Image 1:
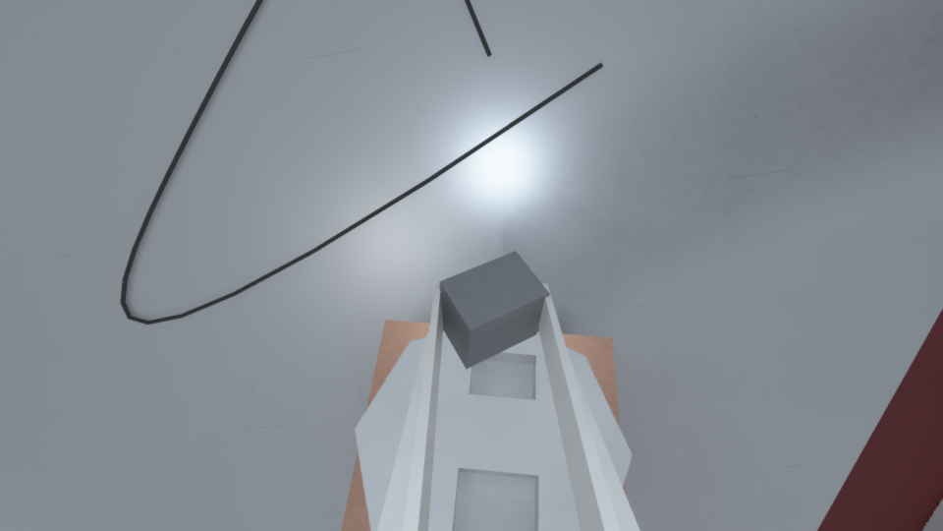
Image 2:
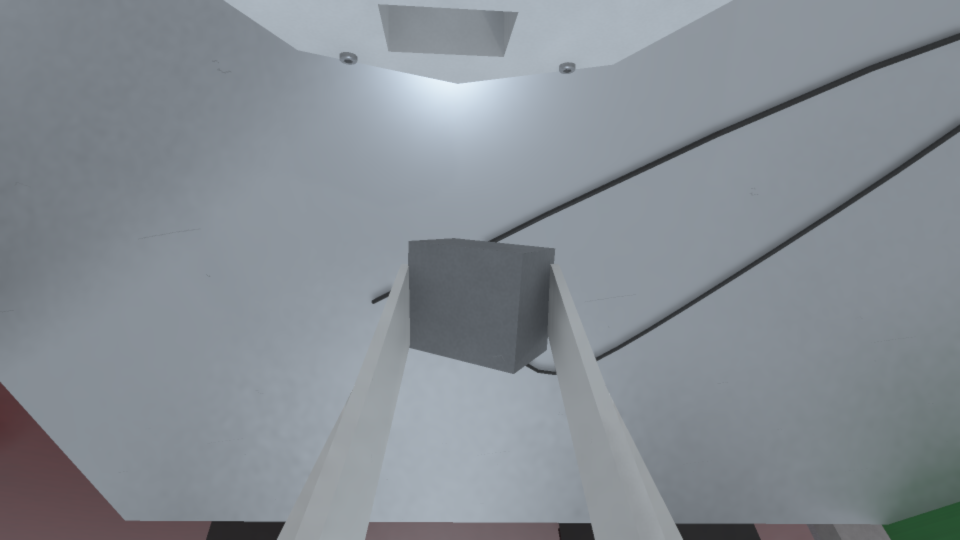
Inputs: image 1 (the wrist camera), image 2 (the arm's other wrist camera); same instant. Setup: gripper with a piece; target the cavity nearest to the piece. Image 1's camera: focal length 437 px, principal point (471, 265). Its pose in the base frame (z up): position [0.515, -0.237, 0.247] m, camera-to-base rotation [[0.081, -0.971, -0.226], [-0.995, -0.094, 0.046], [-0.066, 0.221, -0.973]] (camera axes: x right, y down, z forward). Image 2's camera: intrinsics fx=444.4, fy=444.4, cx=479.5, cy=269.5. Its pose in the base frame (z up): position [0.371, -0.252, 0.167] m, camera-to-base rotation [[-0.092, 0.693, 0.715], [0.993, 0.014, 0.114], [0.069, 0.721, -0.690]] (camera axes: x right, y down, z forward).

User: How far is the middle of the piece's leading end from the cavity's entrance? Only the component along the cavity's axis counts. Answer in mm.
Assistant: 55.2 mm
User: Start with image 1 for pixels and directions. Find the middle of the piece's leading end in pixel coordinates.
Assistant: (487, 329)
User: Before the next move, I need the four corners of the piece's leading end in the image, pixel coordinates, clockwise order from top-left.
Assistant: (439, 324), (507, 294), (536, 334), (466, 369)
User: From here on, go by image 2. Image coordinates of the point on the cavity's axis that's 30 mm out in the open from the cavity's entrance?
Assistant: (447, 148)
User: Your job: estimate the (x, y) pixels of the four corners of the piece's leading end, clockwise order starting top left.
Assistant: (408, 240), (454, 238), (555, 248), (522, 253)
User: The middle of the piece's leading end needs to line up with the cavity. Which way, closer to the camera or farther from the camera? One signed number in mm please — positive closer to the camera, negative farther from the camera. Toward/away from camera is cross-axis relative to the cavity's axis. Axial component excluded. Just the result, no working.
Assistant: 0.5
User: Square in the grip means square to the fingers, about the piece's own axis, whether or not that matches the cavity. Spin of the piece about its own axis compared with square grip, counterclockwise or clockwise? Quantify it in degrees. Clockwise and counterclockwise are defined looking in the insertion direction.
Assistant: Counterclockwise, 29°
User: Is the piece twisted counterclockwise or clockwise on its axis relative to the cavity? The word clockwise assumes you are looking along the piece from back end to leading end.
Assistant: Counterclockwise
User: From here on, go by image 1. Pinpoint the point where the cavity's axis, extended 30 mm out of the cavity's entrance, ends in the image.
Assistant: (507, 353)
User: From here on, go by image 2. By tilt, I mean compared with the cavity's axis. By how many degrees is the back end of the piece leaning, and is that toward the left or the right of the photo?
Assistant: 3°, toward the left.
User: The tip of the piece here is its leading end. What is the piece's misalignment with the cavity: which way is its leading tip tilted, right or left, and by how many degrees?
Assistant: Right, 3 degrees
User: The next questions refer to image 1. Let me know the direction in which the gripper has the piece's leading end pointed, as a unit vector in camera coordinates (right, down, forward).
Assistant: [-0.05, 0.63, 0.77]
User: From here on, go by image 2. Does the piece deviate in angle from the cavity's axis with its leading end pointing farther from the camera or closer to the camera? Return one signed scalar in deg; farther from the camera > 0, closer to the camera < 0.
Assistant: -7
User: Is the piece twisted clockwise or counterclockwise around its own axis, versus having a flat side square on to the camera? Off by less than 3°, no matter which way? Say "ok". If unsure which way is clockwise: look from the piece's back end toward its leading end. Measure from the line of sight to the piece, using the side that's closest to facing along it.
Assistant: Counterclockwise
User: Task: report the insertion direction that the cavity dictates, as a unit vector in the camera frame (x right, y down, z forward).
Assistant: [0.00, -1.00, -0.01]
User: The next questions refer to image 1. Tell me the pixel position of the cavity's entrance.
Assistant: (503, 374)
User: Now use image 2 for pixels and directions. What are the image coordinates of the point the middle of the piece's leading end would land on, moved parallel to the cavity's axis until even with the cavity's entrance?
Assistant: (483, 35)
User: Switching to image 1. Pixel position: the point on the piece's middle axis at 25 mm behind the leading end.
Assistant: (493, 293)
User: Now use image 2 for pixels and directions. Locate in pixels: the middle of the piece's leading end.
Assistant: (483, 244)
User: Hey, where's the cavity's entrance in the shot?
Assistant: (447, 33)
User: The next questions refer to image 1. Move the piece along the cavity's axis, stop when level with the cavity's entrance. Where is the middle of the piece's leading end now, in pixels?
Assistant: (485, 372)
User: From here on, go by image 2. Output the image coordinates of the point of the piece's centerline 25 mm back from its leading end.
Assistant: (477, 335)
